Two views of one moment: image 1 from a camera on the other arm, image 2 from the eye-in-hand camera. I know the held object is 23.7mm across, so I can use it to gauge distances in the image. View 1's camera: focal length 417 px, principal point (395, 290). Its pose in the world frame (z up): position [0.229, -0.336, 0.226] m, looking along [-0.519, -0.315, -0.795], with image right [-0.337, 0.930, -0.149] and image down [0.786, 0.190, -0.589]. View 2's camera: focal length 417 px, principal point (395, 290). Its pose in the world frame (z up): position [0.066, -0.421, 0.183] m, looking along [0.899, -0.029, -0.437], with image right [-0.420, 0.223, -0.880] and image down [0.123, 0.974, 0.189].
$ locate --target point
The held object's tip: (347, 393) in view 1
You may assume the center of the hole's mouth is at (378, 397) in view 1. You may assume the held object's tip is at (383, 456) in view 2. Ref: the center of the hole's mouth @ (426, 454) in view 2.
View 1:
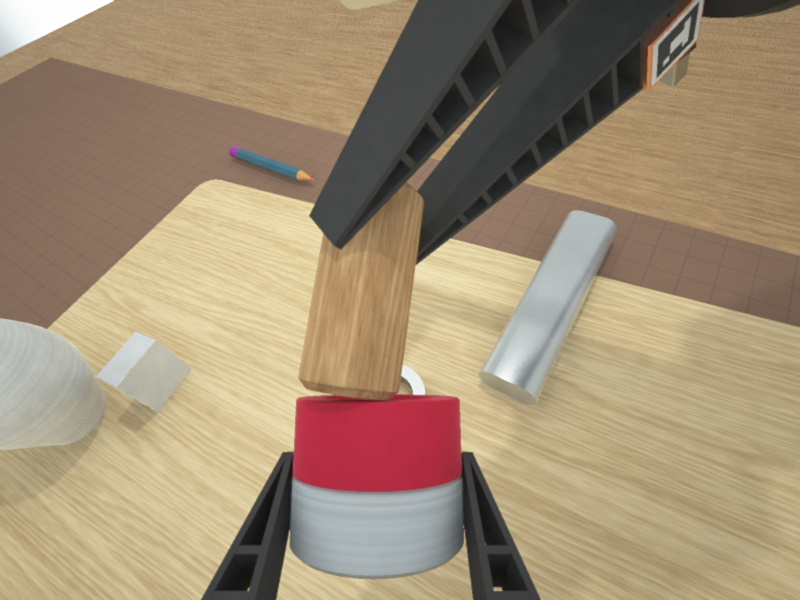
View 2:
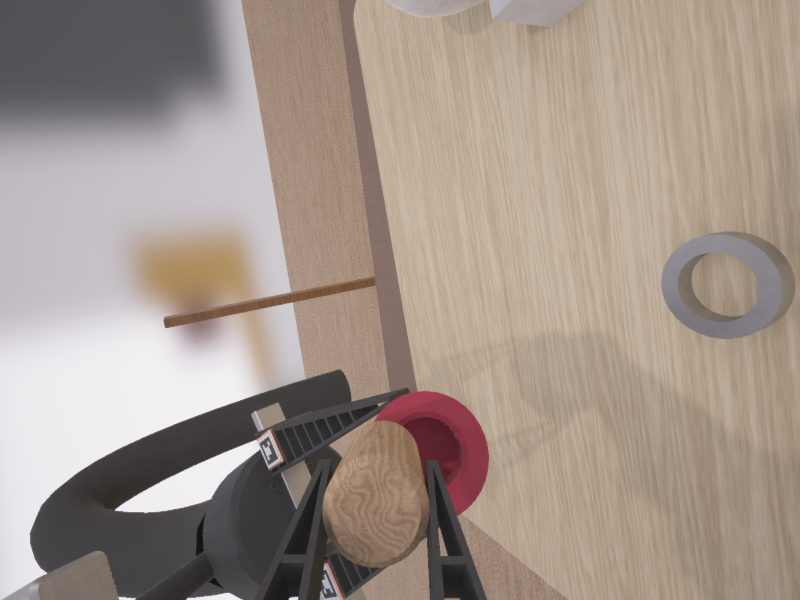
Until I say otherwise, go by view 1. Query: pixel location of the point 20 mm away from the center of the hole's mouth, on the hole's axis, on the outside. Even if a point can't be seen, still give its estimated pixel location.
(379, 321)
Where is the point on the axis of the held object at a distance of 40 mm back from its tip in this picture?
(372, 230)
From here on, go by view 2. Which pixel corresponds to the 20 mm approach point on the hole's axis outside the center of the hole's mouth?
(427, 462)
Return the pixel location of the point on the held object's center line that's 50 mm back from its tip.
(375, 511)
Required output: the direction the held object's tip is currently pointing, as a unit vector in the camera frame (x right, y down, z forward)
[0.01, 0.15, 0.99]
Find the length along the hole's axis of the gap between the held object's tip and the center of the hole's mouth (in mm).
1 mm
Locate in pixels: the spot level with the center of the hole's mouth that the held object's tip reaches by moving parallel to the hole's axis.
(383, 455)
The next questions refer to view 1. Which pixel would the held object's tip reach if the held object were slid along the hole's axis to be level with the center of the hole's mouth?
(347, 399)
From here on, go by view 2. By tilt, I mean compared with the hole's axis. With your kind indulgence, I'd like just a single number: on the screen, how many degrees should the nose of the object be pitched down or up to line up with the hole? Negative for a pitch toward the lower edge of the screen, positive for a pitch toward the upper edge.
-7°
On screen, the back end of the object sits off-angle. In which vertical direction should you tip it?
Up
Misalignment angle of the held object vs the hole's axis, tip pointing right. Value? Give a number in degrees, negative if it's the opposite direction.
-3
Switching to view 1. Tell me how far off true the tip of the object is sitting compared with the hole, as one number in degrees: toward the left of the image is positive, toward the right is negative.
8°
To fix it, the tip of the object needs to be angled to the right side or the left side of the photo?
It needs to be angled to the right side.
